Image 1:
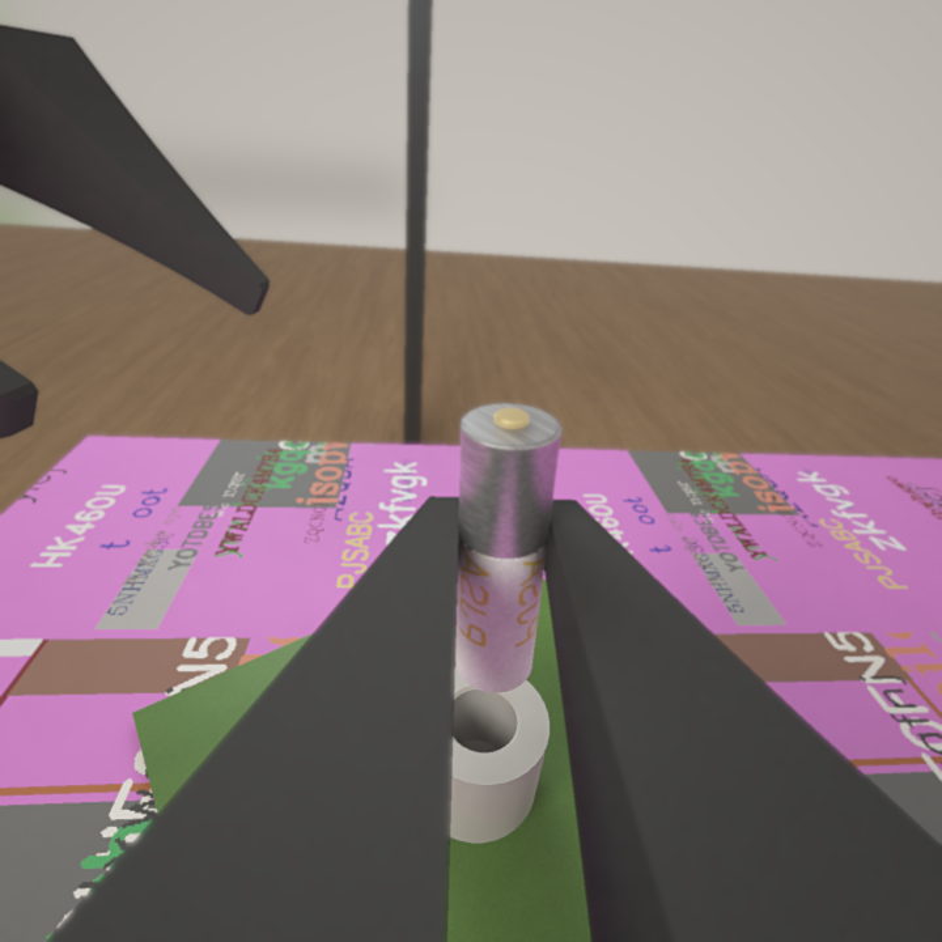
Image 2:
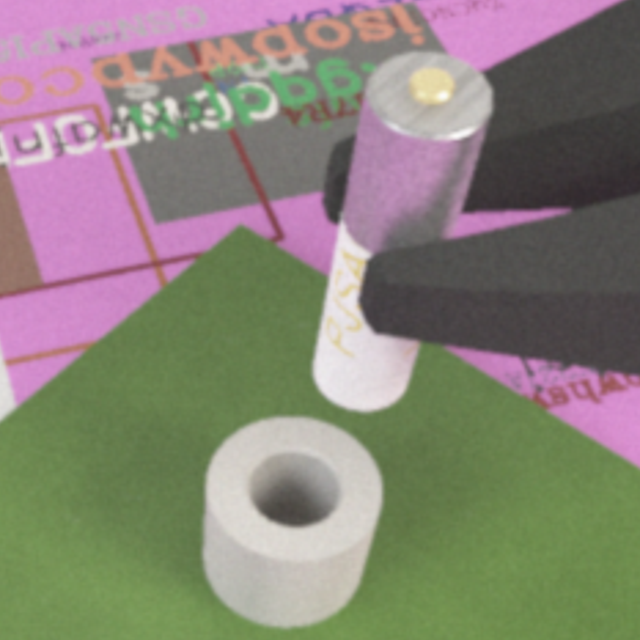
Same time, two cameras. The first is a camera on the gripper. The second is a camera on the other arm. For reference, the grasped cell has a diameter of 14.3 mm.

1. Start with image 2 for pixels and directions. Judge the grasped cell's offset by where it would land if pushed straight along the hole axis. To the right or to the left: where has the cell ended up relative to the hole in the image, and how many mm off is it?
To the right, 7.1 mm
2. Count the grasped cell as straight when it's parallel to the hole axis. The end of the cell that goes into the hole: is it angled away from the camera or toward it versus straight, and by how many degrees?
Away from the camera, 2°
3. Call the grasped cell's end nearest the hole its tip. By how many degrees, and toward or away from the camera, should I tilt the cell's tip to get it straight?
2 degrees, toward the camera.
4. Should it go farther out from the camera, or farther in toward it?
Farther in toward the camera, 2.8 mm.
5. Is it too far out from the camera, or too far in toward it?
Too far out from the camera, 2.8 mm.
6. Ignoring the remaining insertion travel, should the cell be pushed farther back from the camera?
No.
